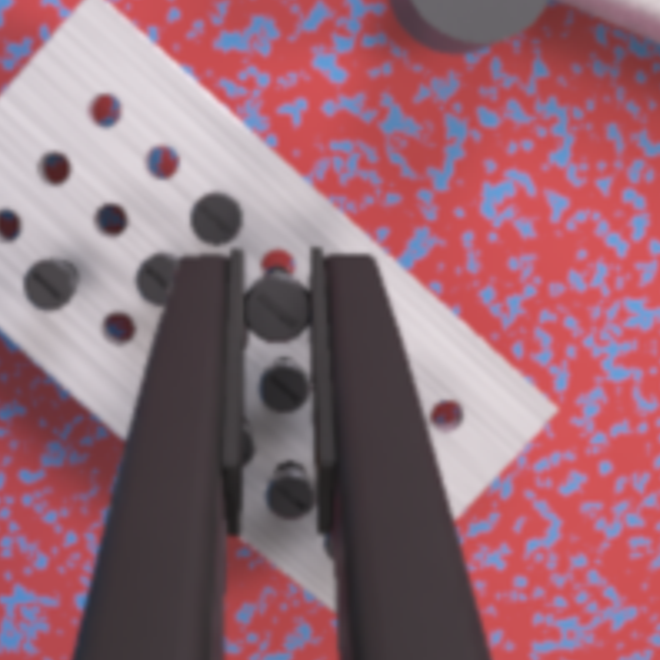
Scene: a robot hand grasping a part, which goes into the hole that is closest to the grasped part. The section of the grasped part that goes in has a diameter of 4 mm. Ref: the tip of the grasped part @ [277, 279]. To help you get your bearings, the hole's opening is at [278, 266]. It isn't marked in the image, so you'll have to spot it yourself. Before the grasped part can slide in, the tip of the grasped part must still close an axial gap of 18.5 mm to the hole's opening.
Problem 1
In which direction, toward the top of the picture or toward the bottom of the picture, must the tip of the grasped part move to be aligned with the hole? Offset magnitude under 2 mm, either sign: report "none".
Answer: none

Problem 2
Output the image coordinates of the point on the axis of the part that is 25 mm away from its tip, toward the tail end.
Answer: [277, 309]

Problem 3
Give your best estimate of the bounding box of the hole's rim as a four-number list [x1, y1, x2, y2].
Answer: [260, 248, 296, 284]

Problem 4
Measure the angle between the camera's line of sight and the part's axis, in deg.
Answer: 7.5°

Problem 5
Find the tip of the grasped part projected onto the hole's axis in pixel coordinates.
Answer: [278, 283]

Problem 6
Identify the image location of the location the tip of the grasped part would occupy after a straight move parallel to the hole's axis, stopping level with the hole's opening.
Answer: [277, 263]

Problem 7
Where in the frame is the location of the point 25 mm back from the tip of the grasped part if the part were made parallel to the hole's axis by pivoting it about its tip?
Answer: [277, 309]

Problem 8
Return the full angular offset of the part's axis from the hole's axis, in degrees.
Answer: 0.1°
